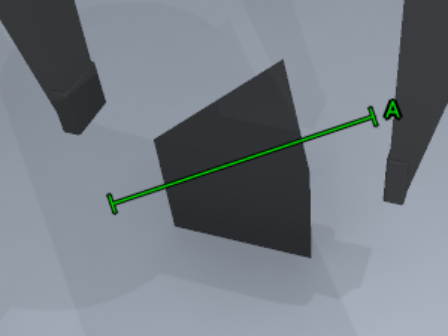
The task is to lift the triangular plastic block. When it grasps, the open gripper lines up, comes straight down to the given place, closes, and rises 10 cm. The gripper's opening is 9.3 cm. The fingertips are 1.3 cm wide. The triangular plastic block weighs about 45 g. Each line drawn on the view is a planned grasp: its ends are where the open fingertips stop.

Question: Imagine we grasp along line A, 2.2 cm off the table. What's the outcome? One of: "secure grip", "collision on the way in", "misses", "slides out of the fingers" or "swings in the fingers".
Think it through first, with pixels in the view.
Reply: Open fingertips: (112, 203) and (373, 116)
Way in: clear.
The fingers overlap it by 1.9 cm from their tips.
Width at the pads: 4.7 cm
Once gripped, the pads press on it about 10° from head-on.
Weight: about 45 g
Center of mass: (254, 166), 0.8 cm horizontally from the middle of where it's gripped
The pads can hold that.
Answer: secure grip
